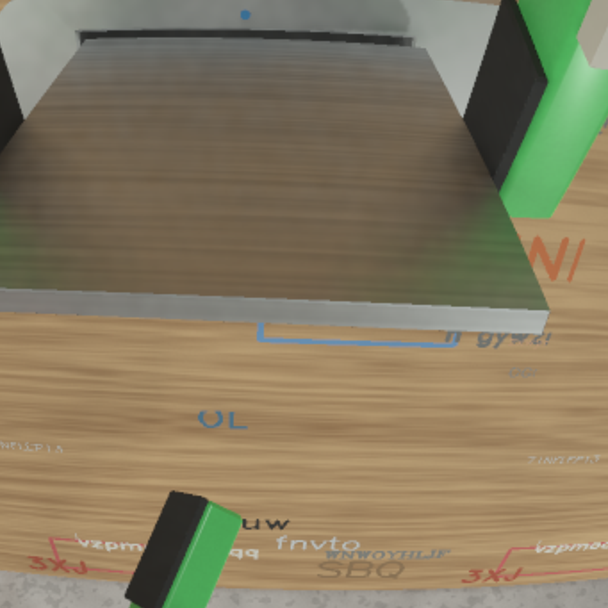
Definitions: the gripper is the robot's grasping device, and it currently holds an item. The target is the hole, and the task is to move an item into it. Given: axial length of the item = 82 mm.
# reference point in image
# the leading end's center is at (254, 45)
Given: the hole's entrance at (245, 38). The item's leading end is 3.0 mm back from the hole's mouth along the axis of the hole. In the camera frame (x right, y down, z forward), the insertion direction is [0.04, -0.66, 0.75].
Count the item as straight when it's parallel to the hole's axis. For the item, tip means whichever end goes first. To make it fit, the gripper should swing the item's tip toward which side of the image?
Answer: Left

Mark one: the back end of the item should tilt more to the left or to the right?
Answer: right

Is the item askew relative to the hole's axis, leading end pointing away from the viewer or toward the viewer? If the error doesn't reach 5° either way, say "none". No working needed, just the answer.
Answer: none

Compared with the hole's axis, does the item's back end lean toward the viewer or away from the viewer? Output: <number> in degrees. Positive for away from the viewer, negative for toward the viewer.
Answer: -1

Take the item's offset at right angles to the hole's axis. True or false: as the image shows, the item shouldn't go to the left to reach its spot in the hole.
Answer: False

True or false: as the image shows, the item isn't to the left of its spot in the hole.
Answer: True
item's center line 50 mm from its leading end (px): (240, 161)
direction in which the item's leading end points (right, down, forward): [0.07, -0.64, 0.77]
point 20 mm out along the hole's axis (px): (242, 75)
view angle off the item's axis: 18°
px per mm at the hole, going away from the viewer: 4.6
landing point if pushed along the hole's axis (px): (254, 40)
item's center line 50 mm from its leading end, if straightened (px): (251, 168)
